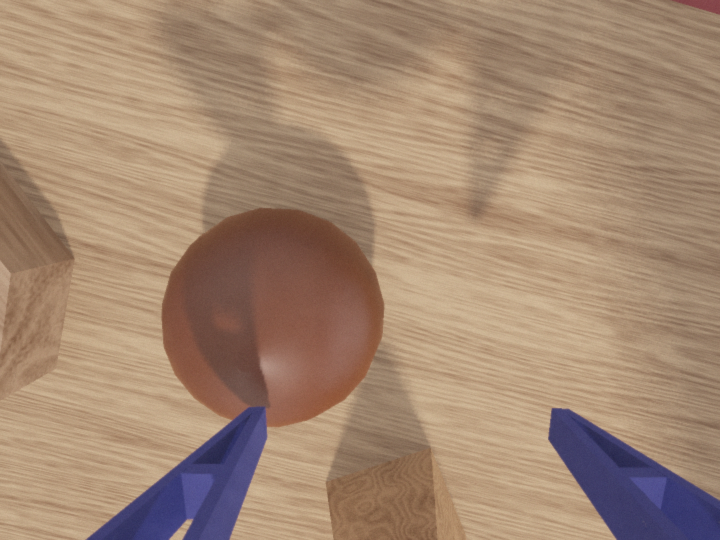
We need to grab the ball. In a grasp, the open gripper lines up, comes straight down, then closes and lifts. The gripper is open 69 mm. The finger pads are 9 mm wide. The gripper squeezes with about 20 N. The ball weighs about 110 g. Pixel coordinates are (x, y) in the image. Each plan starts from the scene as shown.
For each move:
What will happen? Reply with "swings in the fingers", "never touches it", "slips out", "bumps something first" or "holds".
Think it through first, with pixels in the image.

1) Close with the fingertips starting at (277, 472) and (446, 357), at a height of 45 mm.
Way in: clear.
Between the pads: nothing. They close 4 mm to the side of it.
Answer: never touches it

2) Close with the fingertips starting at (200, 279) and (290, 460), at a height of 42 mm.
Way in: a finger hits the ball at (184, 290).
Answer: bumps something first
